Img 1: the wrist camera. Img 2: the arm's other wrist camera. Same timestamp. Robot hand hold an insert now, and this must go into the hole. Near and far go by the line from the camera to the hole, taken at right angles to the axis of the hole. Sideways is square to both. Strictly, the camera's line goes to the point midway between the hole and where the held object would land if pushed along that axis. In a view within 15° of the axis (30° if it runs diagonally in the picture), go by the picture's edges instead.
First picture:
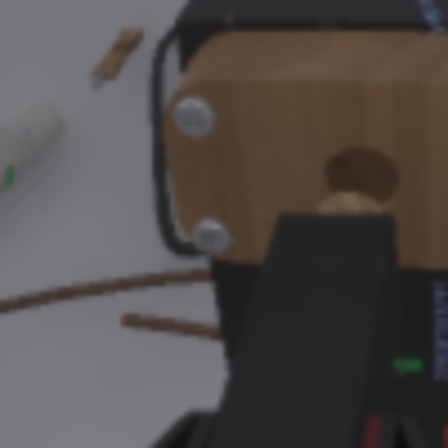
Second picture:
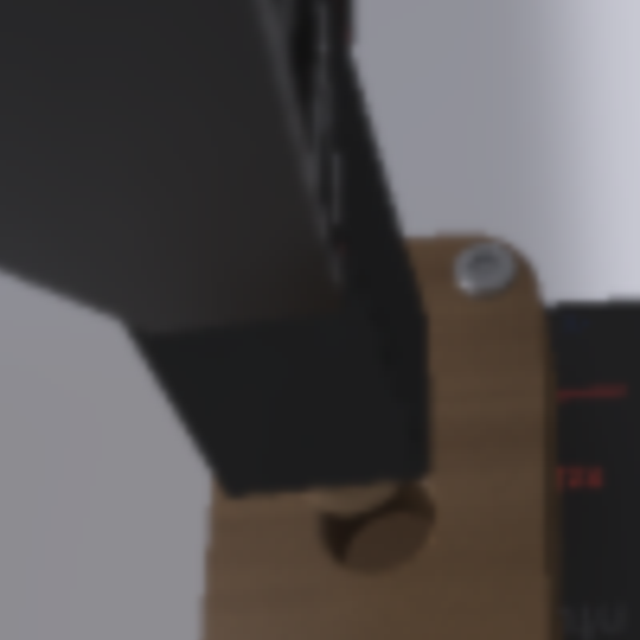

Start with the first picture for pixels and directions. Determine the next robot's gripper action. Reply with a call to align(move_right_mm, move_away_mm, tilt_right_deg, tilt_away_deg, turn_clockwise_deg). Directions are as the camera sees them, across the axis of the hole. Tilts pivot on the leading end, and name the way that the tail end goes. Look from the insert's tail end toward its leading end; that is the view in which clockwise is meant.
align(0.1, 0.1, 0, 0, 0)

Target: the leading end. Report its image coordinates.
[351, 221]

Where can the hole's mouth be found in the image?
[361, 181]

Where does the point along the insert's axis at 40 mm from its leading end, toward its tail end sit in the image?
[306, 424]

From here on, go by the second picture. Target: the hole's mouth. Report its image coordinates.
[377, 516]

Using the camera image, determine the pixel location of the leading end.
[352, 463]

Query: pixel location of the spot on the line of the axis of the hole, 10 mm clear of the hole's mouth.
[355, 467]

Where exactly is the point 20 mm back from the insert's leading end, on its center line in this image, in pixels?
[300, 343]

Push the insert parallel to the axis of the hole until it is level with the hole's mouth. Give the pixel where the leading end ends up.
[376, 517]

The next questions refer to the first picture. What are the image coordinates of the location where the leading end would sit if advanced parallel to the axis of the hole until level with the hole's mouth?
[361, 180]

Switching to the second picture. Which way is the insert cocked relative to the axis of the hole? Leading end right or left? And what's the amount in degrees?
0°
